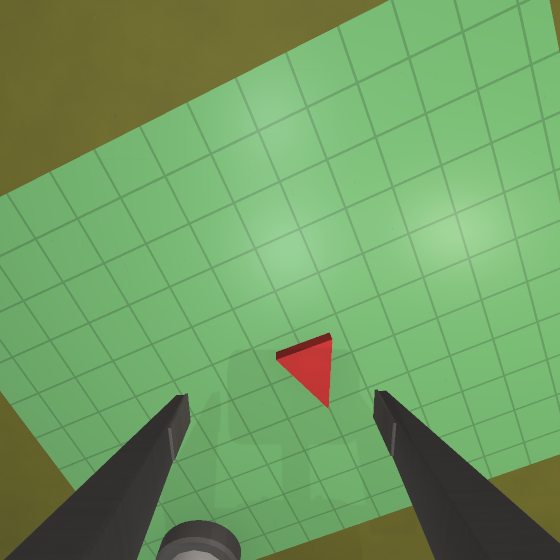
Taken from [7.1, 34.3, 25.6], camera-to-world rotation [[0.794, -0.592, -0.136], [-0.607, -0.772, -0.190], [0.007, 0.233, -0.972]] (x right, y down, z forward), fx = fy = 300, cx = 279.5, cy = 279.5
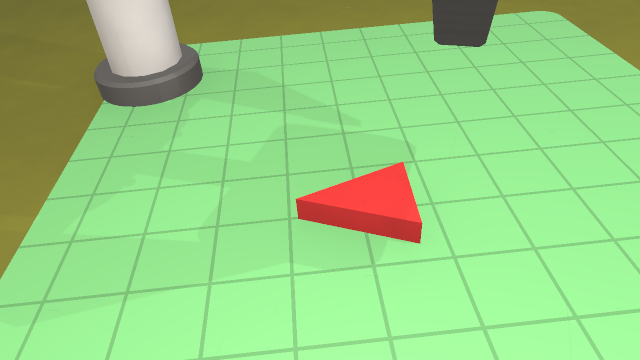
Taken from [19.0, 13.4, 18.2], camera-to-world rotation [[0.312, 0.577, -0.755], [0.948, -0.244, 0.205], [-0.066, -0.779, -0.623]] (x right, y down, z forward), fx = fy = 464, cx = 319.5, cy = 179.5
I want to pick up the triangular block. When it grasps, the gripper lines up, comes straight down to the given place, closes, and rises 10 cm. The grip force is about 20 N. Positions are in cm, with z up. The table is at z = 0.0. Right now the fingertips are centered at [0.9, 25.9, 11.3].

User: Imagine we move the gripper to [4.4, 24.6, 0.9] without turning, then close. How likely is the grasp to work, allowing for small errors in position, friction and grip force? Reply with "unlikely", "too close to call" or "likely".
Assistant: unlikely
